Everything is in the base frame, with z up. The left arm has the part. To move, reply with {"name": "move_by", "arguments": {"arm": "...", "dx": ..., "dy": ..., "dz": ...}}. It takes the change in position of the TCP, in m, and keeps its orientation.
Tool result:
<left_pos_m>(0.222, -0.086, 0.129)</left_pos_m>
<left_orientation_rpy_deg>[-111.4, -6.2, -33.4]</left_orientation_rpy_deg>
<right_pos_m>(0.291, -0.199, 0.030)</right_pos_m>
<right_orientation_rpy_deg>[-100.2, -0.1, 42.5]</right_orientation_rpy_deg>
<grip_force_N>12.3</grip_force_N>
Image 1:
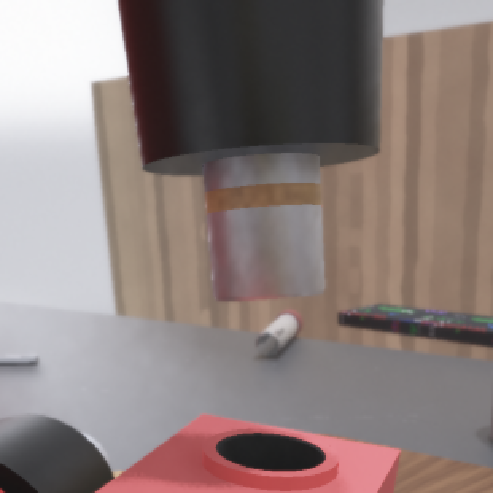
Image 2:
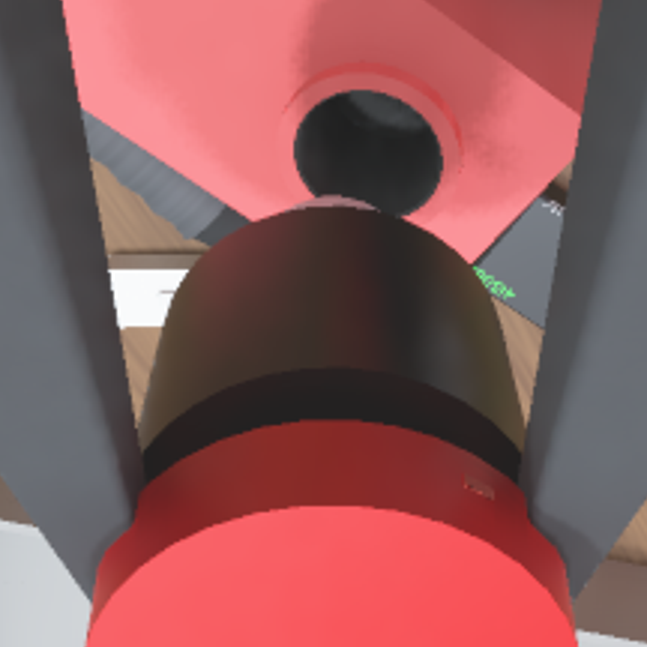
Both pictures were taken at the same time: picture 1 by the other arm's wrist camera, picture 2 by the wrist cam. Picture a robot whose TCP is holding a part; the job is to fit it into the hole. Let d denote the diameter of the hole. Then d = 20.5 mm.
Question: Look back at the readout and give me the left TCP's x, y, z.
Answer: (0.222, -0.086, 0.129)
